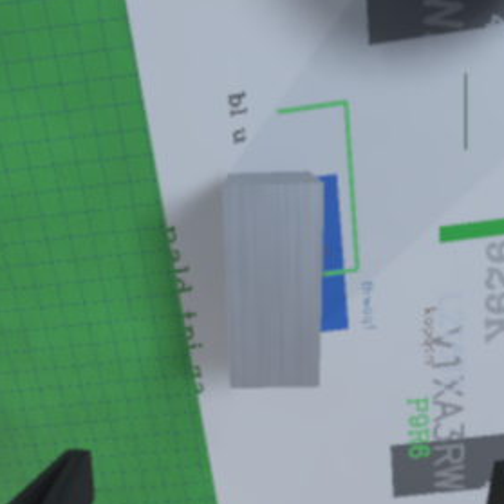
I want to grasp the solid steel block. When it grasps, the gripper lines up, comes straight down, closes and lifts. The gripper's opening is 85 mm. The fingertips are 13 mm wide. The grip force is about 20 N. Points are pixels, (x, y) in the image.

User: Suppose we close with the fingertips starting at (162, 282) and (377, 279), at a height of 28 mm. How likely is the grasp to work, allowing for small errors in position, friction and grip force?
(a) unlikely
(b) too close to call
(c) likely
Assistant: c
